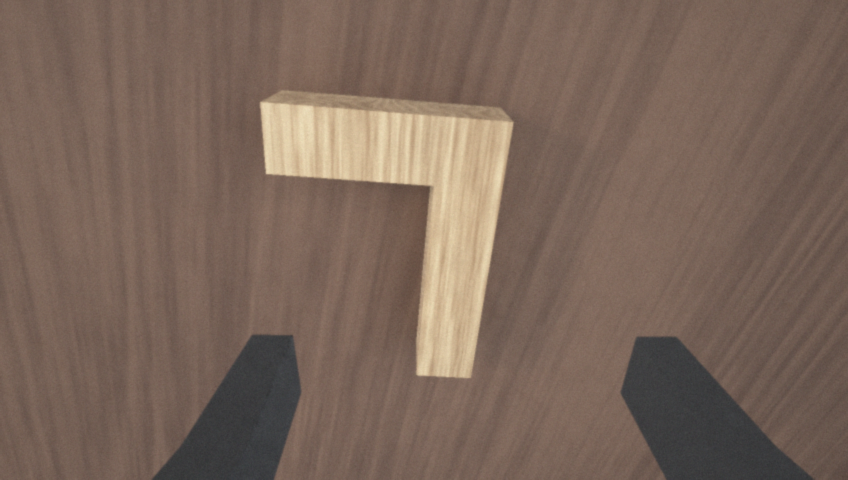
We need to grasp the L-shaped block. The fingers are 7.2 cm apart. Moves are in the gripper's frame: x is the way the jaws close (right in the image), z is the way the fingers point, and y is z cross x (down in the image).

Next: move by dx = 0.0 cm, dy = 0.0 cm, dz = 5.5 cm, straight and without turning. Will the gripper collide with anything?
No
